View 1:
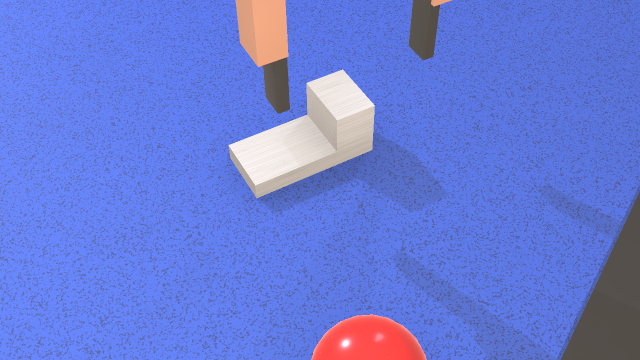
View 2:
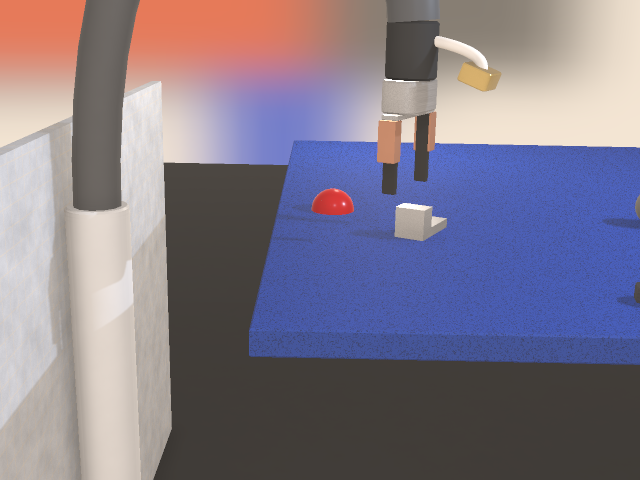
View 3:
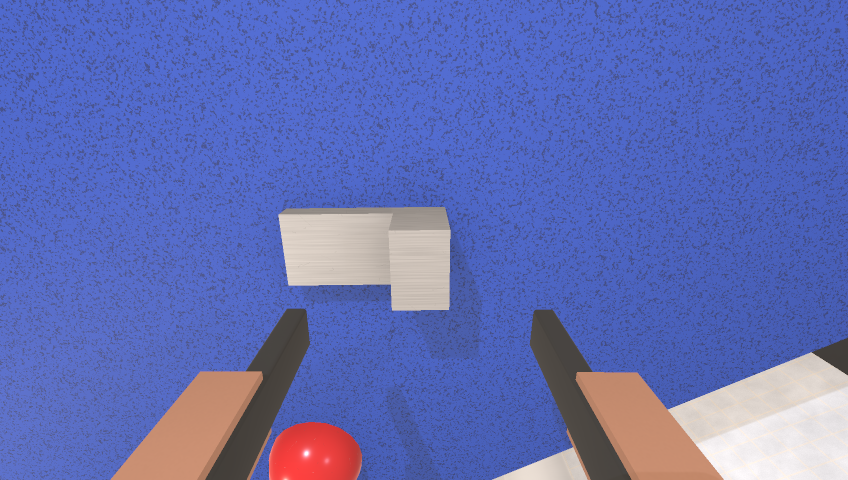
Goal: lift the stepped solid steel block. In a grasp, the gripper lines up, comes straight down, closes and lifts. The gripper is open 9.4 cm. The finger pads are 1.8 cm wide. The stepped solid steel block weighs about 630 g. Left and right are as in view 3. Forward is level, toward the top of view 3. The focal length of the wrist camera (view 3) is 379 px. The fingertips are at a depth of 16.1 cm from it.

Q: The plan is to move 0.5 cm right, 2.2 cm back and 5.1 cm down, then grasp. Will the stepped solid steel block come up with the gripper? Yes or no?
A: No

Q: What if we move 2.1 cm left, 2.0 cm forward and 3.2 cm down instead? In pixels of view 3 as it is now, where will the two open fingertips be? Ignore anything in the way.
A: [280, 254] and [474, 255]

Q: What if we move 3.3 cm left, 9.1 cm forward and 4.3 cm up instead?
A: [81, 92] and [478, 95]

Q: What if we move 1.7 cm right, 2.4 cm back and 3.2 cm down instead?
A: [362, 333] and [542, 333]

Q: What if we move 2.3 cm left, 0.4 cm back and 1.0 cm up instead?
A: [245, 349] and [480, 349]
